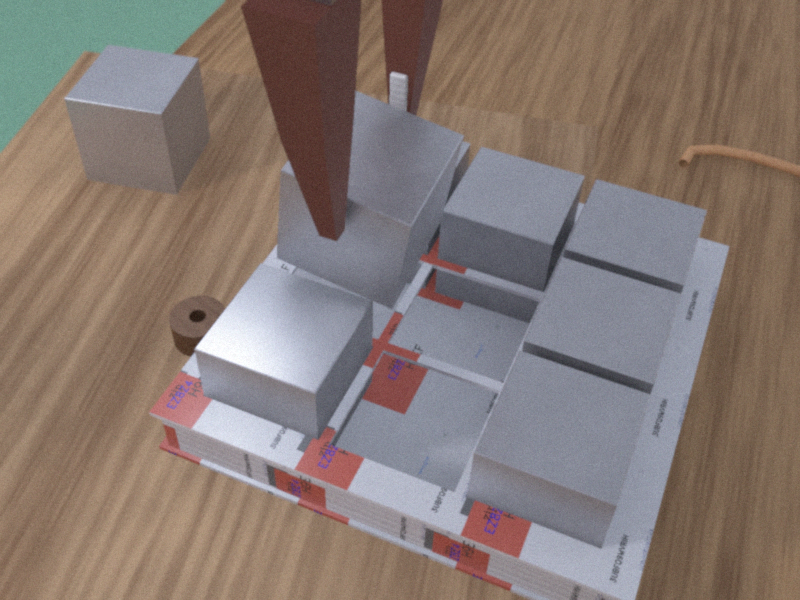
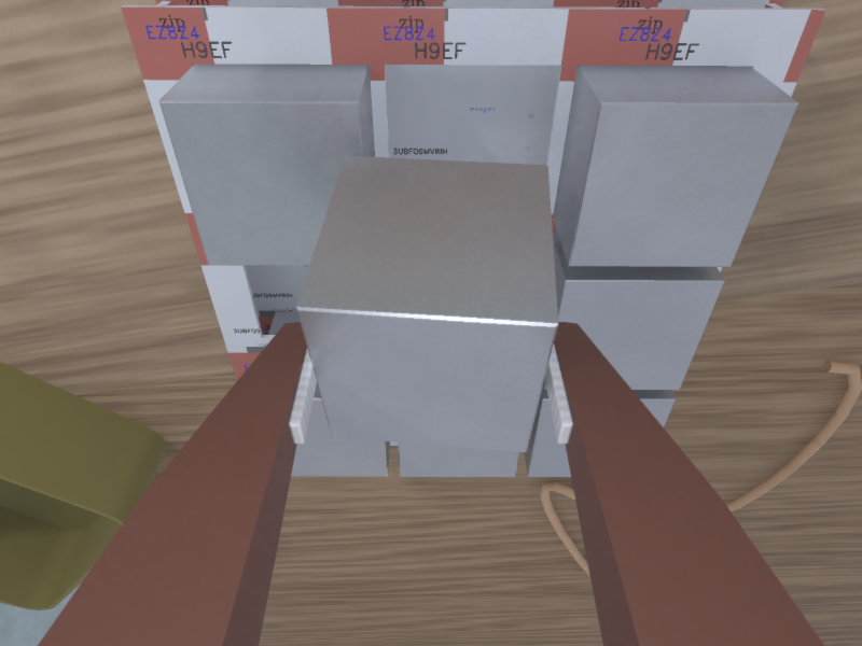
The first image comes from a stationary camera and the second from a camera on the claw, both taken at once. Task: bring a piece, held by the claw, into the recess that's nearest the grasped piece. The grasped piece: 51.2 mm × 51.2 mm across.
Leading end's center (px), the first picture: [360, 240]
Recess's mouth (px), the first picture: [349, 281]
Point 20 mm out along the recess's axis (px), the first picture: [348, 249]
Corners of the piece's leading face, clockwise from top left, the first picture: [332, 176], [440, 222], [392, 310], [276, 258]
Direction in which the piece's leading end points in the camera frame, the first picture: [-0.14, 0.56, 0.82]
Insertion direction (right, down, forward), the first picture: [-0.03, 0.68, 0.73]
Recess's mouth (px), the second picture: [469, 149]
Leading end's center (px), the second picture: [444, 236]
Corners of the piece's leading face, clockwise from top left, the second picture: [345, 154], [547, 164], [524, 302], [364, 292]
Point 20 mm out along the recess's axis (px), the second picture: [472, 178]
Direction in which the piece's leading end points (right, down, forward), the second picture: [0.09, -0.76, 0.64]
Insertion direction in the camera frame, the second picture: [0.00, -0.65, 0.76]
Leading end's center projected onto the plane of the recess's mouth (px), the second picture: [442, 177]
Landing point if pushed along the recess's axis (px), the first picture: [361, 300]

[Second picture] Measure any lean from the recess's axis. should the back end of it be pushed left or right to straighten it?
right

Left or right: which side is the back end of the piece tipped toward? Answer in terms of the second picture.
Left

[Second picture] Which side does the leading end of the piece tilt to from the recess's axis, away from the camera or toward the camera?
Toward

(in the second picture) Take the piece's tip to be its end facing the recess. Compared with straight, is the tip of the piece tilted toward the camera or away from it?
The tip is tilted 8° toward the camera.

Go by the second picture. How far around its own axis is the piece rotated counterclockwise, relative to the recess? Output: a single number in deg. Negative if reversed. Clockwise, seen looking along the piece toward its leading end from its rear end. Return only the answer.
0

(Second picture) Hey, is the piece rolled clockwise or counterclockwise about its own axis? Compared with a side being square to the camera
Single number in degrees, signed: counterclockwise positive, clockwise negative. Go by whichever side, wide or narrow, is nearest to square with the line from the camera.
4

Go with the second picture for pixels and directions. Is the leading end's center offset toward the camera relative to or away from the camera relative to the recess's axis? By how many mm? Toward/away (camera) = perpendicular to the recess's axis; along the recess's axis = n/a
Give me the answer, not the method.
Away, 9.0 mm

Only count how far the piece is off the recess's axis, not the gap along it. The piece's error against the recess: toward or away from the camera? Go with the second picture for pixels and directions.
Away

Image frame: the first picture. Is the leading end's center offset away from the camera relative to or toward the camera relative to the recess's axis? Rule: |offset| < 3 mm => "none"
Toward

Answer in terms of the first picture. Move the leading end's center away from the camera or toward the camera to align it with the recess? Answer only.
Away

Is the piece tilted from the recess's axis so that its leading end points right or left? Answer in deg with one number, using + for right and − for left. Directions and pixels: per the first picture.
-6

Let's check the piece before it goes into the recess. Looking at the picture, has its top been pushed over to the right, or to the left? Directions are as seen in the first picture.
Right
